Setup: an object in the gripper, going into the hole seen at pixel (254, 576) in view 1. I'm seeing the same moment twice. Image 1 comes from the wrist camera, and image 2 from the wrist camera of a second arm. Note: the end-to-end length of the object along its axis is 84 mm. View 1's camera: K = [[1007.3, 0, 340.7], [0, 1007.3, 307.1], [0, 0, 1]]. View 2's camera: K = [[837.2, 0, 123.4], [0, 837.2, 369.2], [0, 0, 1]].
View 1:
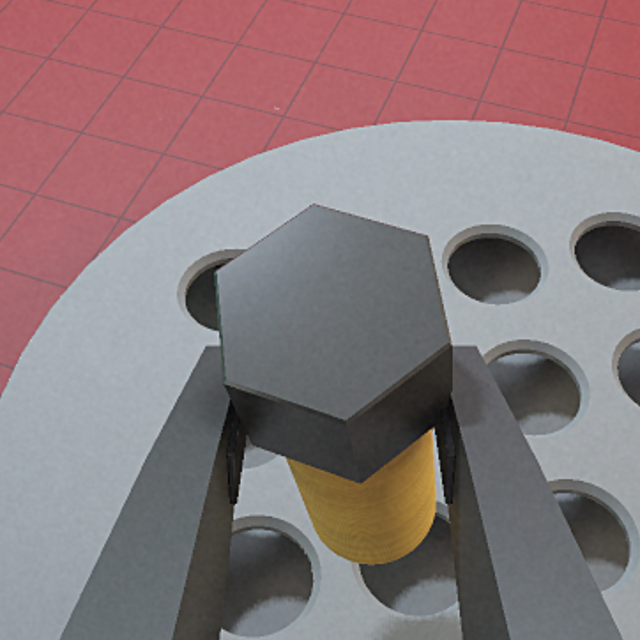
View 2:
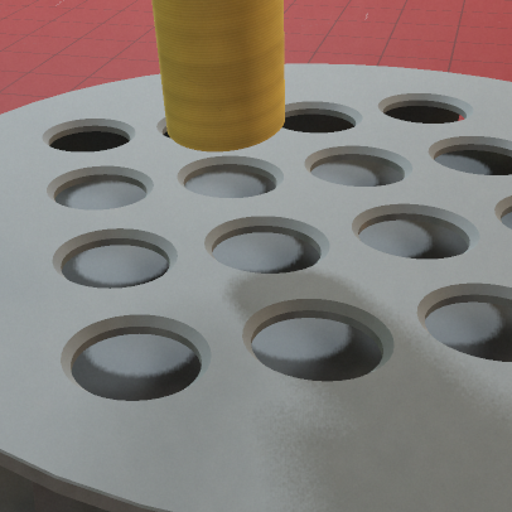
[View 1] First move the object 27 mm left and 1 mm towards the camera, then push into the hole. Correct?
No. Tilt the object's rear end 6.3° right and 7.4° away from the camera, pivoting on its tip. Then make that move, and push it straight in.
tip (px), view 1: [372, 501]
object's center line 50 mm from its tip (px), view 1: [350, 405]
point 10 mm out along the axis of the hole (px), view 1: [251, 559]
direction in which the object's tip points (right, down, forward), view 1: [0.10, 0.49, 0.86]
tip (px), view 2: [225, 121]
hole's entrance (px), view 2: [114, 256]
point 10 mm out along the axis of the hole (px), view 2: [112, 220]
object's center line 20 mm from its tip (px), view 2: [219, 36]
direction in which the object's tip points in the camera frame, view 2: [0.14, 0.72, 0.68]
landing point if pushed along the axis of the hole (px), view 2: [221, 247]
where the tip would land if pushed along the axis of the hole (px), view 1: [368, 563]
